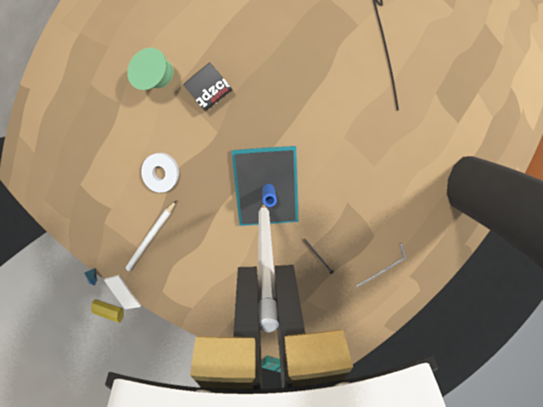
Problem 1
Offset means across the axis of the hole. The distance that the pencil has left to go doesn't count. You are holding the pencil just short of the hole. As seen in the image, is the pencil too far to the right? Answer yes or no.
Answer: No
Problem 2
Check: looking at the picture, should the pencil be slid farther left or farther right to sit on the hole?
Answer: Farther right
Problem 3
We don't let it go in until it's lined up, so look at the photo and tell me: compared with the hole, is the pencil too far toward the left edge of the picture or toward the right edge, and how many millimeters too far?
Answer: Toward the left edge, 5.2 mm
